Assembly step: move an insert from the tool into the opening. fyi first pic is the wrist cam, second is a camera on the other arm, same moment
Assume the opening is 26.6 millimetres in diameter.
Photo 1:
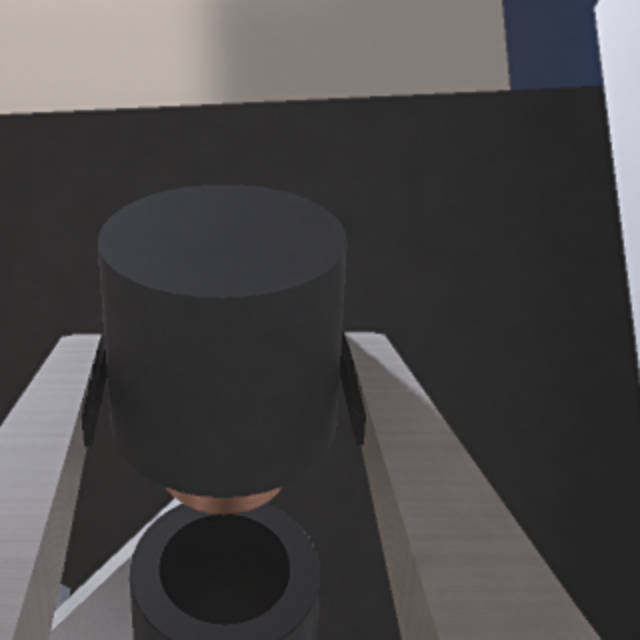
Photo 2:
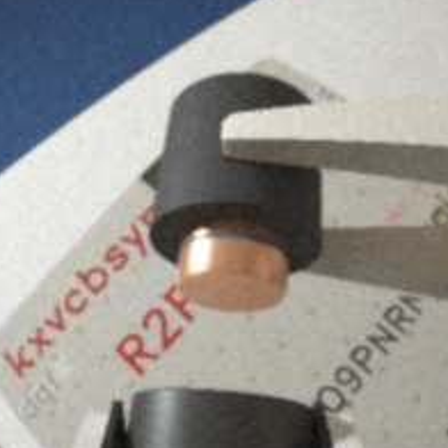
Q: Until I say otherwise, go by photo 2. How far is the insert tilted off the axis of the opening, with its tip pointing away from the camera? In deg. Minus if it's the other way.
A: 0
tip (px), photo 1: (224, 465)
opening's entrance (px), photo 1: (224, 565)
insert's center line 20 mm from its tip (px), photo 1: (223, 377)
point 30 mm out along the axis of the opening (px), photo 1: (223, 446)
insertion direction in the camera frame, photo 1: [0.01, 0.93, 0.36]
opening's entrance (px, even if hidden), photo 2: (222, 405)
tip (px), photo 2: (231, 294)
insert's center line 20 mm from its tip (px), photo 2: (237, 218)
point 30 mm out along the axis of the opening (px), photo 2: (232, 276)
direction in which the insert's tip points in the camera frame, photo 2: [-0.08, 0.91, -0.42]
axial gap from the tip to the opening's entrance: 25.5 mm
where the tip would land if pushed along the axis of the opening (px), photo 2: (222, 405)
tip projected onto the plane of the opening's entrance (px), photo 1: (224, 565)
